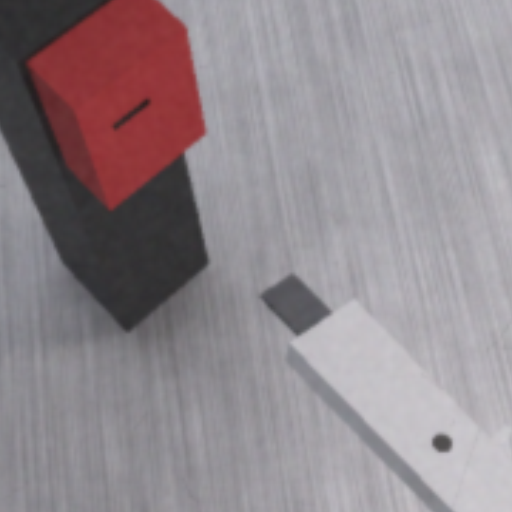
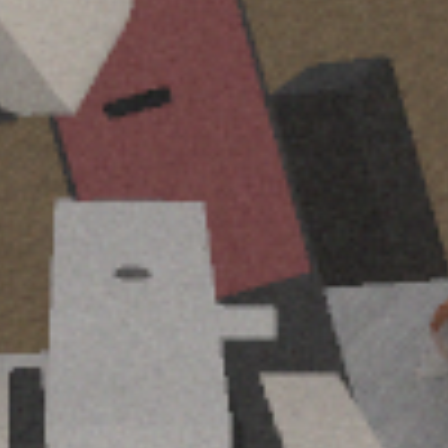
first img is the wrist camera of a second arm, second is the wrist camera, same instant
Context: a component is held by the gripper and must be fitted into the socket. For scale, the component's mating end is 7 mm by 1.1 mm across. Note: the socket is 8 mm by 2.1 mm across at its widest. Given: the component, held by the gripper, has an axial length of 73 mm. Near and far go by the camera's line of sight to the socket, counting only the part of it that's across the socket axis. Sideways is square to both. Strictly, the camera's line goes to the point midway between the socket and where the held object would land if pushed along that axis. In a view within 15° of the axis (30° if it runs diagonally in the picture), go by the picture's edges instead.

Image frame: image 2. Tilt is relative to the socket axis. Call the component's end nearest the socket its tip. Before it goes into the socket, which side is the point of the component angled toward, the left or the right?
It's angled toward the right.
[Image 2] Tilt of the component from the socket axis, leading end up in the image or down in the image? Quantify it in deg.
3 degrees down
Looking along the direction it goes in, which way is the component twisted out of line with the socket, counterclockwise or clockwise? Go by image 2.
It's twisted 16° clockwise out of line.
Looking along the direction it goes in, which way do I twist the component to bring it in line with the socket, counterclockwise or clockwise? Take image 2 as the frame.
Twist it 16° counterclockwise.
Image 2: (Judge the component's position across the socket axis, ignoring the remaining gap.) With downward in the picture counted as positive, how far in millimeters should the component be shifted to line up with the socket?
-1 mm
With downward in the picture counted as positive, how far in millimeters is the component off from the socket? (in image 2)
+1 mm
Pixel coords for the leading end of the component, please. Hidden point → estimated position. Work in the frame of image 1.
(276, 285)
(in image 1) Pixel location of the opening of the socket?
(131, 114)
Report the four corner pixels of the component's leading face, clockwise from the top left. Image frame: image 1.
(259, 293), (293, 272), (292, 276), (259, 298)
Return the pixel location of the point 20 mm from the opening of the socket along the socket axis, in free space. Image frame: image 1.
(209, 190)
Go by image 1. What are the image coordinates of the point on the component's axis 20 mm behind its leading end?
(362, 373)
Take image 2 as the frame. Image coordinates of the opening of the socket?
(138, 103)
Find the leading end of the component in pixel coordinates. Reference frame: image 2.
(128, 204)
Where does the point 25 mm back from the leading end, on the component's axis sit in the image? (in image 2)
(130, 269)
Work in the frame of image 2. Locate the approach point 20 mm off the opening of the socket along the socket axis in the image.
(149, 145)
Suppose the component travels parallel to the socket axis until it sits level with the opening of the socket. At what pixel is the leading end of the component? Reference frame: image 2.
(109, 110)
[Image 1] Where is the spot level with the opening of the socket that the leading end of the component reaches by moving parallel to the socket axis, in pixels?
(115, 126)
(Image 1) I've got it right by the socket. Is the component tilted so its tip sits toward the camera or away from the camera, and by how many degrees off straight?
Tip away from the camera, 4°
